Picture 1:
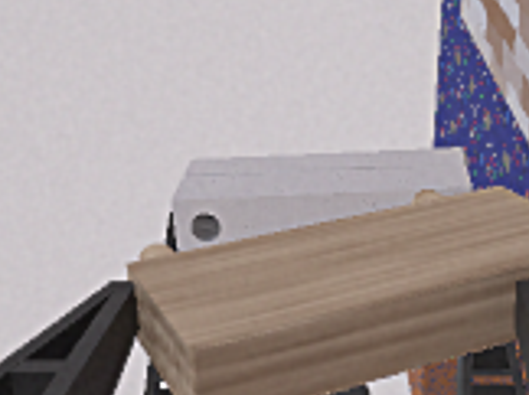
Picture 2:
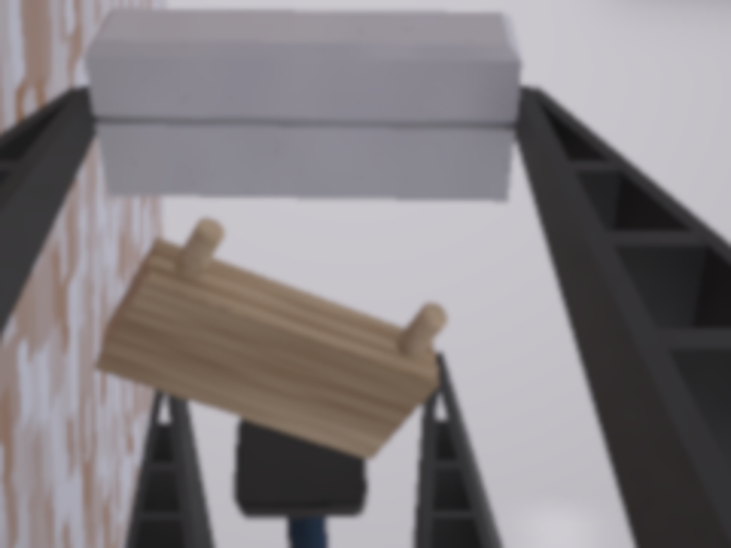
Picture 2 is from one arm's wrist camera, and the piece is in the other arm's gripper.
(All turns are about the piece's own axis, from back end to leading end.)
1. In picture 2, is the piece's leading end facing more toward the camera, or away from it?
Toward
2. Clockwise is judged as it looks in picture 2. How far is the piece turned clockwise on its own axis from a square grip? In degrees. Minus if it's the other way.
+0.5
